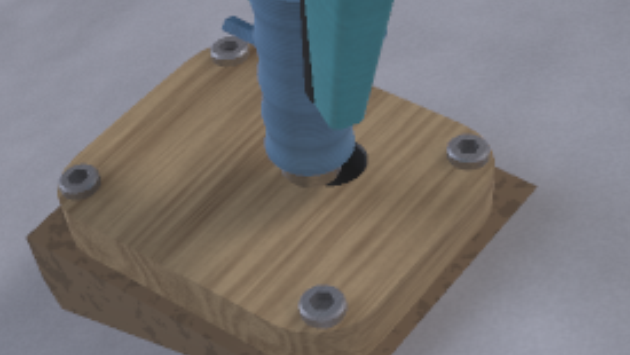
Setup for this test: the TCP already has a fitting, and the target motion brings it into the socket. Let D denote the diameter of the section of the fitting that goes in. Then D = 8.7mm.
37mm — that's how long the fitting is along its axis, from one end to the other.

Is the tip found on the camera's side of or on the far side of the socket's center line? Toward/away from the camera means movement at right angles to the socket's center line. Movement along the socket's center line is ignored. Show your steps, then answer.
Tip at [311, 165], socket at [331, 161]
Gap along the axis ≈ 3.4 mm
Pushed straight in, it lands at [313, 182]
Its miss has a component of 19.1 px towards the camera
Scale that way ≈ 4.7 px/mm
Offset = 19.1 / 4.7 = 4.1 mm
=> Camera's side

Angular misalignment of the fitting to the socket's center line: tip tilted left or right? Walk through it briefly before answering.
Tip at [311, 165]
10 mm back along its center line: [308, 119]
If it were straight, that would be at [304, 114]
The difference has a component of 3.1 px right
At about 7.39 px/mm, that's 3.1 / 7.39 = 0.4 mm
Its back end leans asin(0.4 / 10) = 2° that way, so its tip points left
=> Left

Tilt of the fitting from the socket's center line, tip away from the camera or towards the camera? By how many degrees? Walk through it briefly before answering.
If it were straight, the fitting would be seen about 46° from end-on
It's seen about 40° from end-on
Its back end leans 46 - 40 = 6° towards the camera, so its tip points away from the camera
=> Away, 6 degrees

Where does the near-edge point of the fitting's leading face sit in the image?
[313, 188]

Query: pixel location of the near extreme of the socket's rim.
[334, 184]

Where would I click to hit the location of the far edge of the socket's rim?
[329, 138]

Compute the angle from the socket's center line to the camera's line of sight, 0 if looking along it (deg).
46 degrees

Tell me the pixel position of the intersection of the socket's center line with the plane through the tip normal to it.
[330, 144]
